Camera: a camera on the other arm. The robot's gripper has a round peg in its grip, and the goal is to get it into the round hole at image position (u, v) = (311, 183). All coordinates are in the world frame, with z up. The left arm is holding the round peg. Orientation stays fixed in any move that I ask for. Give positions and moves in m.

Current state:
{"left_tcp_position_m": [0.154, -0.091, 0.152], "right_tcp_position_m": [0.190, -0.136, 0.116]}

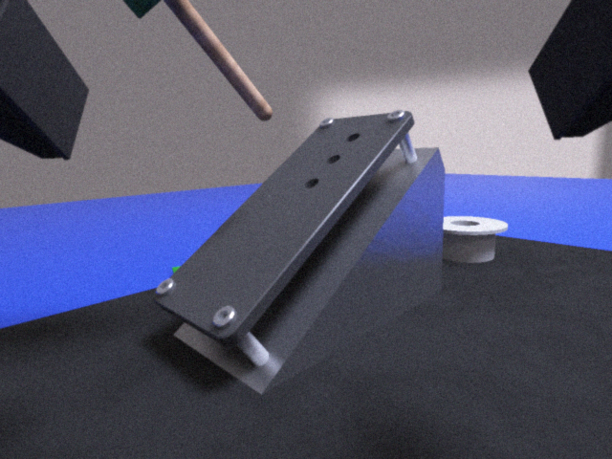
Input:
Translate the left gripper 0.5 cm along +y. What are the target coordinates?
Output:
[0.154, -0.086, 0.152]
